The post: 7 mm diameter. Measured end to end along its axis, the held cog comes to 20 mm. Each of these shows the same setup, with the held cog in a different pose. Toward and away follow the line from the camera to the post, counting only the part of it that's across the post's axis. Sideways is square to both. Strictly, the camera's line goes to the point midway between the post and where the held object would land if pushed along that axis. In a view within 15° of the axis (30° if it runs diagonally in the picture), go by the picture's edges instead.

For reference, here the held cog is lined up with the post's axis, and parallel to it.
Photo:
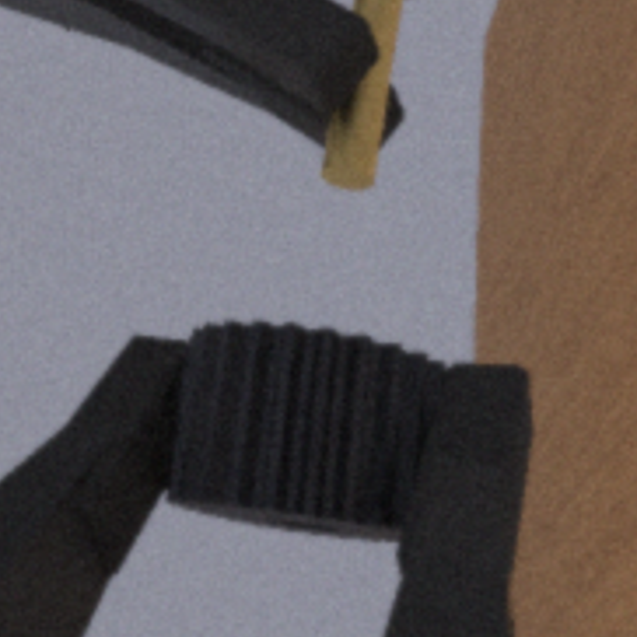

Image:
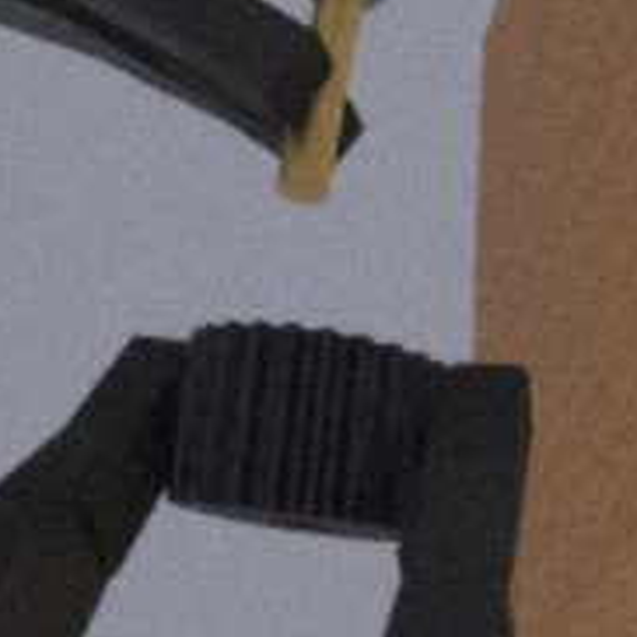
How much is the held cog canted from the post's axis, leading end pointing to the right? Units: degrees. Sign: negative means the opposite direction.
0.0
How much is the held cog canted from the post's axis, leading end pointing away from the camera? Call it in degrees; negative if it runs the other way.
0.0
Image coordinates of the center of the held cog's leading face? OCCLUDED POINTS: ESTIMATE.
(322, 361)

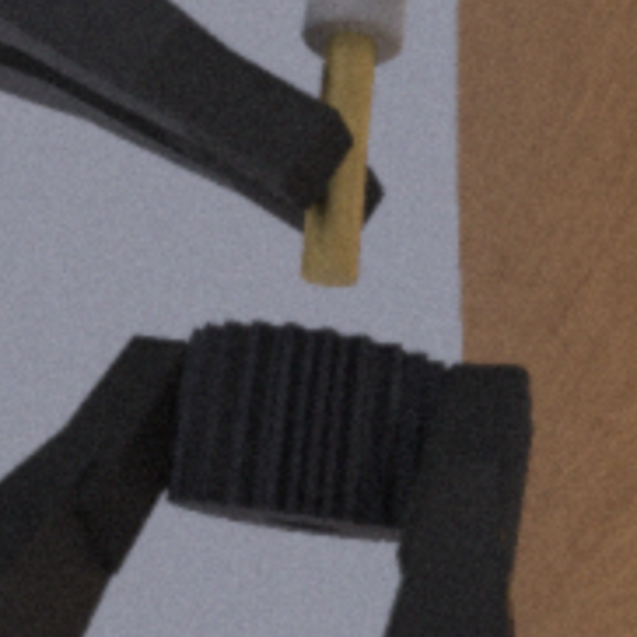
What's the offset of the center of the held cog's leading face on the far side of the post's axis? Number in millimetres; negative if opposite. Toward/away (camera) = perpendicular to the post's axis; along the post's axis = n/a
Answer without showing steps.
2
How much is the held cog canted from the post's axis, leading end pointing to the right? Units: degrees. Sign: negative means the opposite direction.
3.5
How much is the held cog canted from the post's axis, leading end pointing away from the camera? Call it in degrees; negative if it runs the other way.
1.4
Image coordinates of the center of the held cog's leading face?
(322, 361)

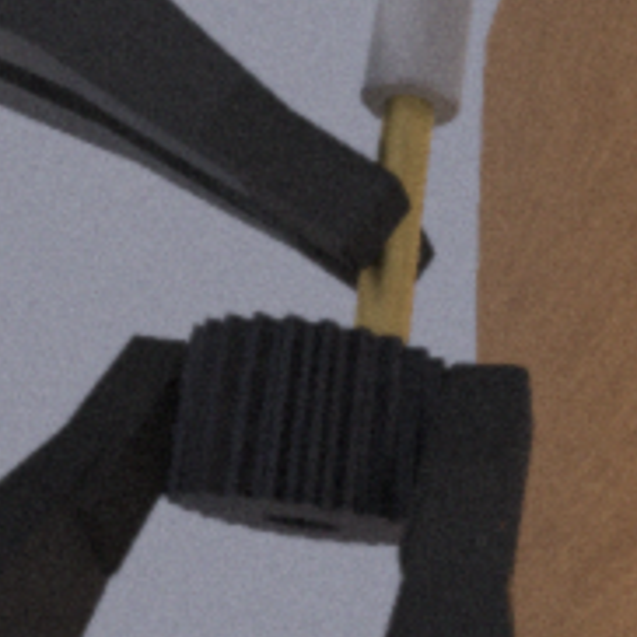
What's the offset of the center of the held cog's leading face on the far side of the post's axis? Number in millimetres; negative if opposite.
-1
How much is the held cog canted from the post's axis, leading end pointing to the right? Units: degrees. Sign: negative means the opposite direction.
0.2
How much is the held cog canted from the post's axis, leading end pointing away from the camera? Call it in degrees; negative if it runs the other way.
3.2
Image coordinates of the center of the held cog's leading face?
(321, 361)

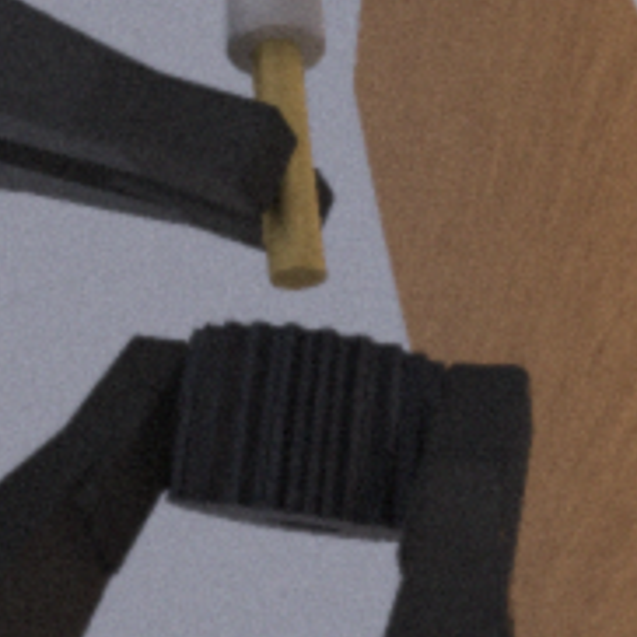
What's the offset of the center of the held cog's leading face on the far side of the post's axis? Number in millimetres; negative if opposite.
4
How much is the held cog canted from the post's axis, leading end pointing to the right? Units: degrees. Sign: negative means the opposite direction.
15.2
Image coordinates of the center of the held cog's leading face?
(322, 361)

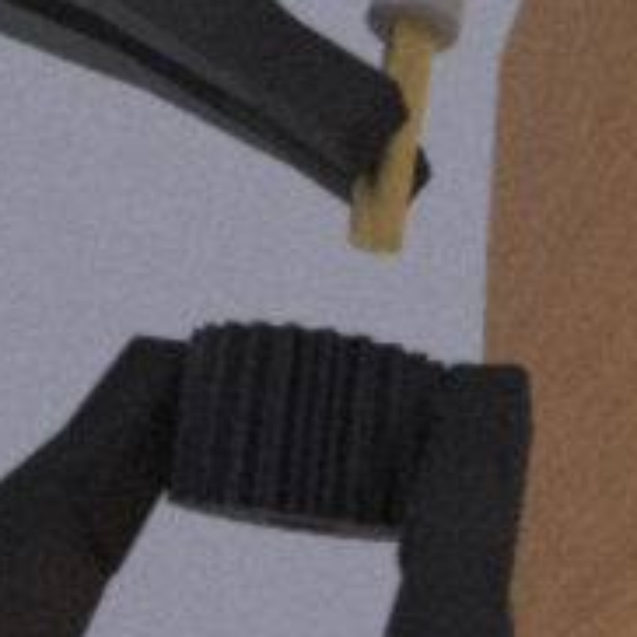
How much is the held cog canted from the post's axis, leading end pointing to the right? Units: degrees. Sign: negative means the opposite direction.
-1.9
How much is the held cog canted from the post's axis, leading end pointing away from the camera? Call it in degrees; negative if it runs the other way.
-0.8
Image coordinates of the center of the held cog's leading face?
(322, 361)
